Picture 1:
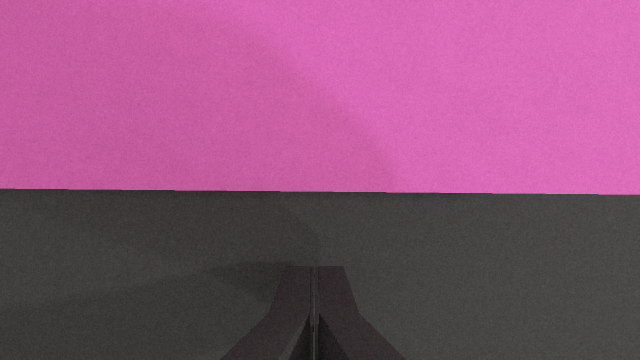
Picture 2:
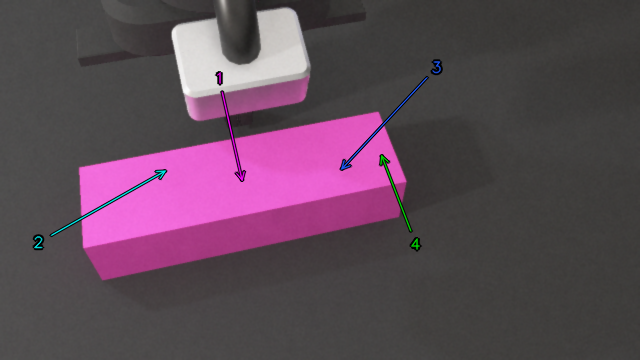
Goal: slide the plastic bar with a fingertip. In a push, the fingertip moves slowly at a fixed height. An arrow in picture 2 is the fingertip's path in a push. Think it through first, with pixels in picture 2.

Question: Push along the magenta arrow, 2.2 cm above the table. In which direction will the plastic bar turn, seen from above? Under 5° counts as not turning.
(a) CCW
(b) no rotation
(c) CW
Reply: Center of mass: (245, 193)
Path: (222, 91) to (242, 180)
The line of the push goes through the center of mass.
That leaves almost no lever to turn it.
Answer: b
